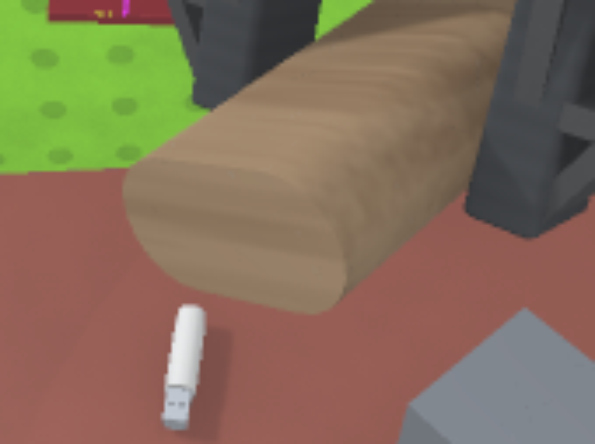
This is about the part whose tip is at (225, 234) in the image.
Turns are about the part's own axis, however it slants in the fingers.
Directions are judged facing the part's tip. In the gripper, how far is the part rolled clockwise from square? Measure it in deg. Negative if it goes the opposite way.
-16

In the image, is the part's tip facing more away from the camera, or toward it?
Toward

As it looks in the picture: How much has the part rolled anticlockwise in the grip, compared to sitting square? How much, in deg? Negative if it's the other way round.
16

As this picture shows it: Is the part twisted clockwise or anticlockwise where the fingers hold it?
Anticlockwise
